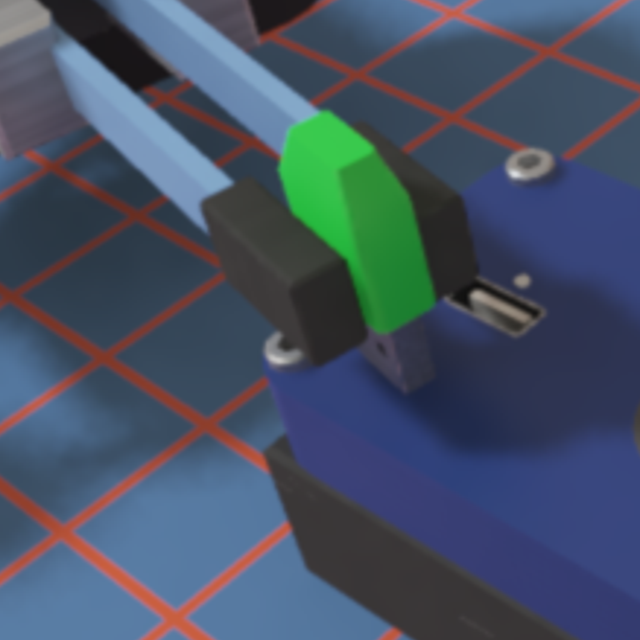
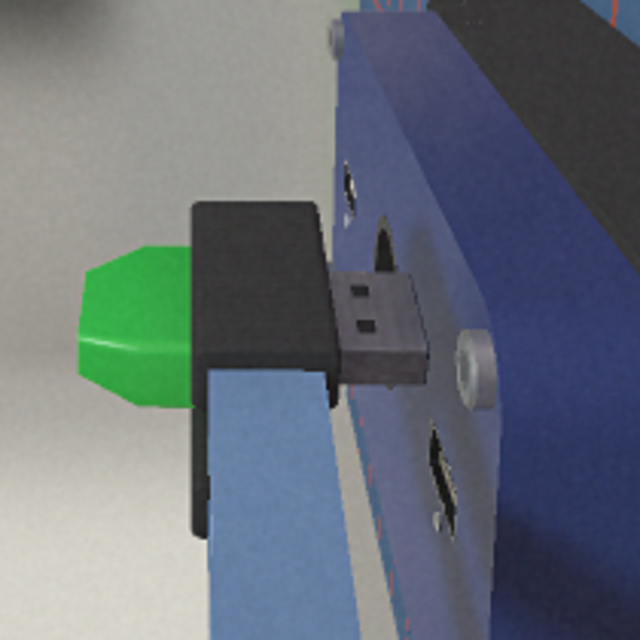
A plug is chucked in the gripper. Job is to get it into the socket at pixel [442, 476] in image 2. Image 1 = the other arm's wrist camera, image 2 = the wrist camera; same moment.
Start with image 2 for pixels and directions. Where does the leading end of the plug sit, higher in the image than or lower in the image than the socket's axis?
Higher

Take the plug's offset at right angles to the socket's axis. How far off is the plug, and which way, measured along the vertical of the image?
14.4 mm toward the top

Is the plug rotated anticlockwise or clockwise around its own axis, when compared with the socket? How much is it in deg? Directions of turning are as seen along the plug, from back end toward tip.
12 degrees clockwise

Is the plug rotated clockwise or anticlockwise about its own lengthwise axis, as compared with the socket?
Clockwise

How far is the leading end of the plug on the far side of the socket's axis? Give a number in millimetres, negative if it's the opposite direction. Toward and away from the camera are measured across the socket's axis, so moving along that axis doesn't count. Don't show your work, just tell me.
-9.2

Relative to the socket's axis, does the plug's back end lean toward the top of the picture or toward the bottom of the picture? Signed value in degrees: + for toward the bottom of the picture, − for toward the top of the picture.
-1

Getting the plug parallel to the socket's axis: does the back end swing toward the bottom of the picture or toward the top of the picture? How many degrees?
1 degree down

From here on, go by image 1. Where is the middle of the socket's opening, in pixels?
[494, 305]

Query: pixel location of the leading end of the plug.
[395, 362]

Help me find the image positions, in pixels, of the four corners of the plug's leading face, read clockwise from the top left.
[354, 347], [384, 329], [437, 377], [406, 396]

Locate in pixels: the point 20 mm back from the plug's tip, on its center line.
[358, 237]

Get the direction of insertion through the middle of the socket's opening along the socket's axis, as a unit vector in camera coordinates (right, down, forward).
[0.08, 0.71, 0.70]

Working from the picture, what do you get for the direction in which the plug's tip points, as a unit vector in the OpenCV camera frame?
[0.08, 0.70, 0.71]

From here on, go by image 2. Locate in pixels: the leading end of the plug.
[418, 327]

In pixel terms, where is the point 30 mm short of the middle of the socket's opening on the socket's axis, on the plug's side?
[152, 476]

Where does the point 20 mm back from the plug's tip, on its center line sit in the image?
[219, 324]

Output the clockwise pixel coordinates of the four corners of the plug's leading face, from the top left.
[411, 271], [430, 351], [426, 387], [407, 305]

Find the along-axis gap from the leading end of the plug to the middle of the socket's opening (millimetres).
3.2

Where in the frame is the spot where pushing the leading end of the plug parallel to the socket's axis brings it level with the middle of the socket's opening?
[450, 327]

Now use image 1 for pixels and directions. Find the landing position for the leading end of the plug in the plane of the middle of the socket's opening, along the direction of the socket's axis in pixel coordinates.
[400, 380]
